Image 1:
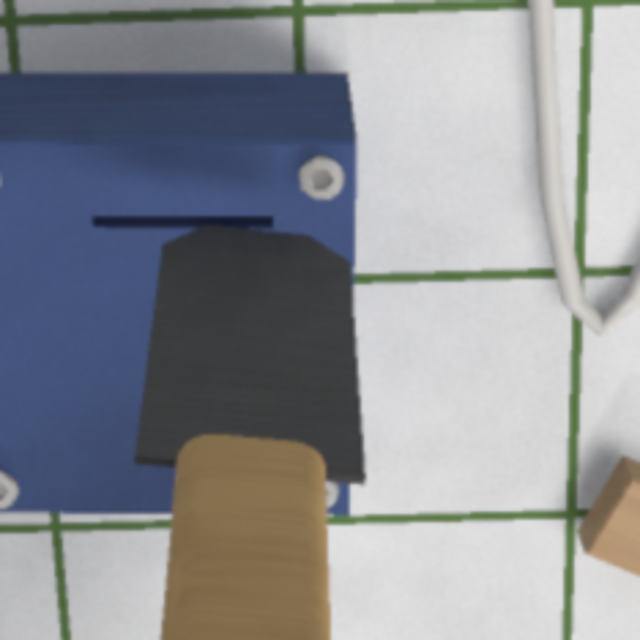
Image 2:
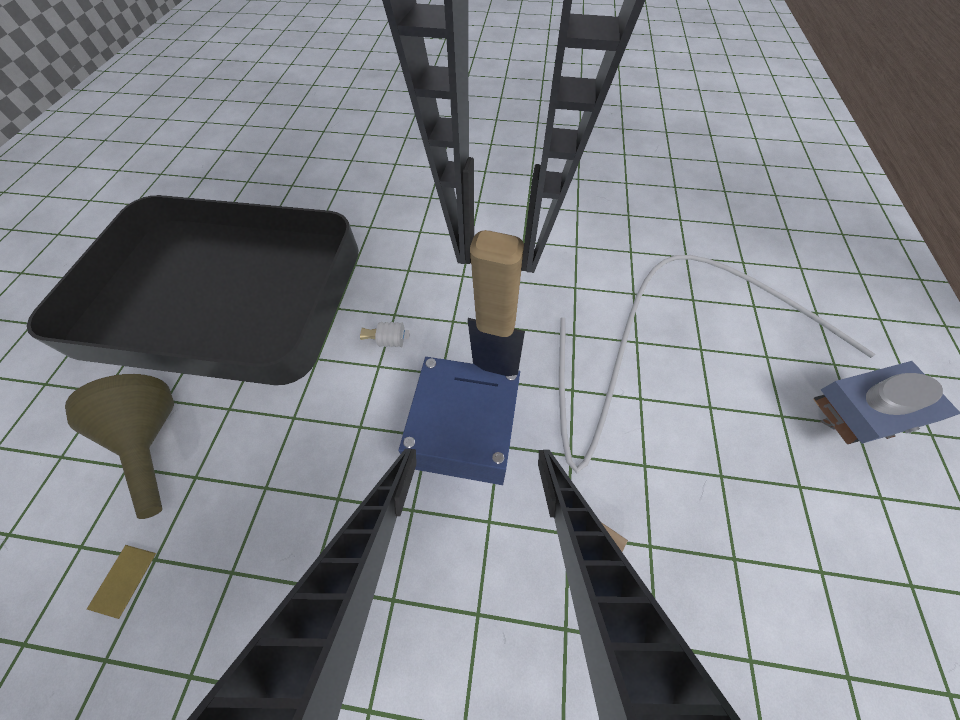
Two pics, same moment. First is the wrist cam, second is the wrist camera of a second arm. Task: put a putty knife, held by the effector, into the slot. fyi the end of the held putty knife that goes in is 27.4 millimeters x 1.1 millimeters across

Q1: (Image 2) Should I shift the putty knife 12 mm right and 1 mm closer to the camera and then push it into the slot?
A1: No. That move goes the wrong way. Tilt the putty knife's rear end 7° farther from the camera, pivoting on its leading end. Turn it 6° counterclockwise, as seen from its rear end. Move the putty knife 12 mm left and 1 mm closer to the camera. Then push it straight in.
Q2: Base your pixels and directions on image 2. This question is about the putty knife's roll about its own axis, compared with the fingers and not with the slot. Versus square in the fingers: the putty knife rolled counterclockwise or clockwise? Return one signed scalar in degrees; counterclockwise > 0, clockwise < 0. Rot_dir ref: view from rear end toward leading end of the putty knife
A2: -6
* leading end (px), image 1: (257, 231)
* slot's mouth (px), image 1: (183, 222)
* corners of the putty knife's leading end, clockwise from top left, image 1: (206, 224), (307, 234), (307, 238), (206, 228)
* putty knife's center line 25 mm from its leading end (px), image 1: (254, 314)
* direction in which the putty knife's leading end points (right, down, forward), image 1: [0.01, -0.49, 0.87]
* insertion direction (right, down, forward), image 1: [0.01, -0.37, 0.93]
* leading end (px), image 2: (495, 373)
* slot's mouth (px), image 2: (476, 381)
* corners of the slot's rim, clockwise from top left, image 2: (454, 377), (498, 383), (497, 386), (454, 379)
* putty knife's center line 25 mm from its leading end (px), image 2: (495, 357)
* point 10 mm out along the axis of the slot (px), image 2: (475, 374)
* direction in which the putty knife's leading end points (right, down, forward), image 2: [0.03, 0.38, 0.92]
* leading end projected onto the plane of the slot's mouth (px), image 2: (494, 381)
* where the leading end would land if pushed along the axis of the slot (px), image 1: (258, 207)
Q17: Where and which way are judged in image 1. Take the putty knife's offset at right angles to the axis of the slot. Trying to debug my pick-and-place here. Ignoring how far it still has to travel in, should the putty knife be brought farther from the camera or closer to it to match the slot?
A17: Farther
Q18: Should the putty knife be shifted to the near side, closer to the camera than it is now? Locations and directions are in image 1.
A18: No
